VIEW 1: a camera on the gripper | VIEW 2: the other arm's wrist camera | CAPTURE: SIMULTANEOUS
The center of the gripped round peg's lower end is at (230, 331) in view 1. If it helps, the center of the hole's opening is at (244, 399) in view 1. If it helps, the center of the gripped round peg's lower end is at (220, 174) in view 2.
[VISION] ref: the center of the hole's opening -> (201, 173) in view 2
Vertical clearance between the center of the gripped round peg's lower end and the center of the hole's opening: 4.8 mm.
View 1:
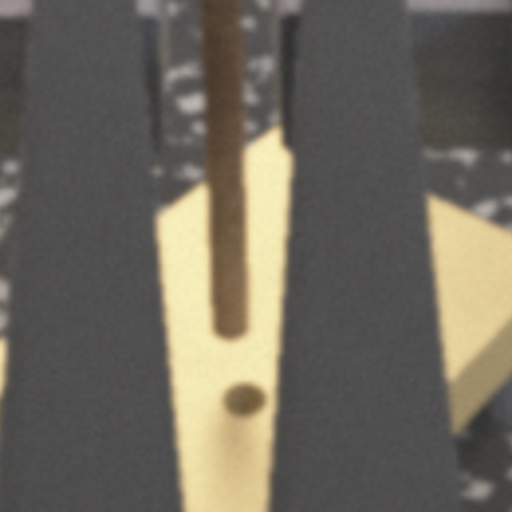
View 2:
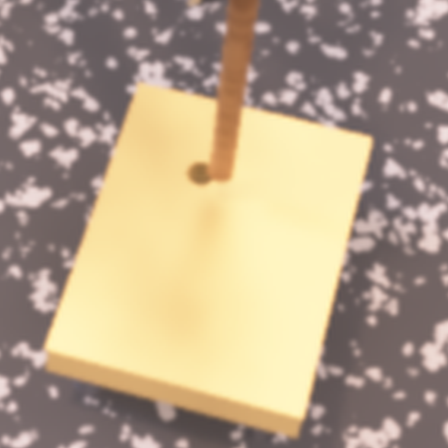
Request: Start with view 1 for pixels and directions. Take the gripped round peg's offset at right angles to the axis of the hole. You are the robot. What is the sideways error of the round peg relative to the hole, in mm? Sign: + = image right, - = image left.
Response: -1 mm

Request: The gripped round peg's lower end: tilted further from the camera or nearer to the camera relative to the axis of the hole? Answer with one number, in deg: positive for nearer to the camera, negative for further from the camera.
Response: 0

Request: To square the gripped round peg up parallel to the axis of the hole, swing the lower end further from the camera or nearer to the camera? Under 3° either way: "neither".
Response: neither

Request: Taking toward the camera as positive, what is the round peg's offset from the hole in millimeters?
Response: -4 mm

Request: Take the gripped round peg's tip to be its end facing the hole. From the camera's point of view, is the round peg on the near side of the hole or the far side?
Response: The far side.

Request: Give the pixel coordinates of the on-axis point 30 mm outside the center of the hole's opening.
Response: (235, 144)

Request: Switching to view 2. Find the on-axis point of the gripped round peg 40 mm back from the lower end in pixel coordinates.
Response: (242, 12)

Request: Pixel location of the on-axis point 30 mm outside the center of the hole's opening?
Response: (215, 59)

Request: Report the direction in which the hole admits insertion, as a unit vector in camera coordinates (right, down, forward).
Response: [0.00, 0.50, 0.86]

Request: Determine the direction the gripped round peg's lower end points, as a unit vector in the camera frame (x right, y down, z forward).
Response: [0.00, 0.50, 0.87]

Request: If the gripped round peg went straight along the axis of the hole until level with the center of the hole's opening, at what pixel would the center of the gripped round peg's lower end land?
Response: (218, 190)

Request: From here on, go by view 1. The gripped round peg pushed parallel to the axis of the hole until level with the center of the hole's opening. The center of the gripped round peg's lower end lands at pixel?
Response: (232, 369)

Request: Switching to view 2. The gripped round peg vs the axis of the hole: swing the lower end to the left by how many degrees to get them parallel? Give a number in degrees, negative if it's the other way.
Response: 0

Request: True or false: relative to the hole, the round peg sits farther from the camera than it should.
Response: False
